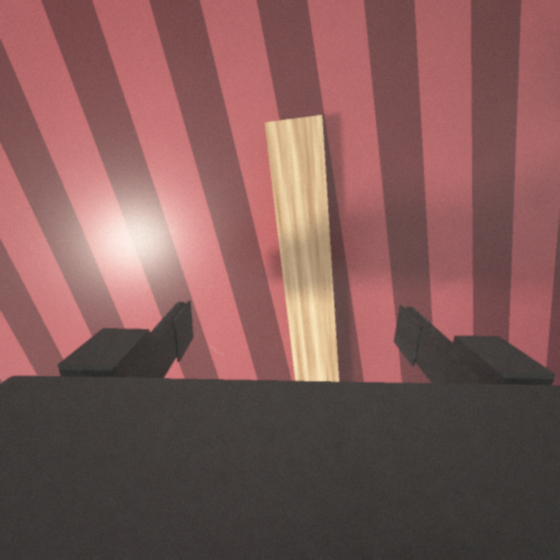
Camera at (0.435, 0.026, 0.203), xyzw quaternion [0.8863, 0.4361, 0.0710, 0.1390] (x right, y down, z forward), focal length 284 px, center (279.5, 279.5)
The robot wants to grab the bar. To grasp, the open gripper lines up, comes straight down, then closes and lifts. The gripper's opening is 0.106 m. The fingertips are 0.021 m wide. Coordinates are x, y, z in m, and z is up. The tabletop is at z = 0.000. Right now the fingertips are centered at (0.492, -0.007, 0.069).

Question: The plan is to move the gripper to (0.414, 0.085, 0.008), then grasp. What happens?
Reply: The fingers miss it, and close on air.

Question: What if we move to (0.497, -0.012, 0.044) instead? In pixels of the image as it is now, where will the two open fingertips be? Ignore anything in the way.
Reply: (204, 310) and (378, 314)

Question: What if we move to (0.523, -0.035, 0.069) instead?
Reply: (193, 385) and (381, 388)

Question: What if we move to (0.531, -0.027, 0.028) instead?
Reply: (226, 349) and (377, 352)

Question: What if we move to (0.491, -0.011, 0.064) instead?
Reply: (188, 316) and (385, 320)
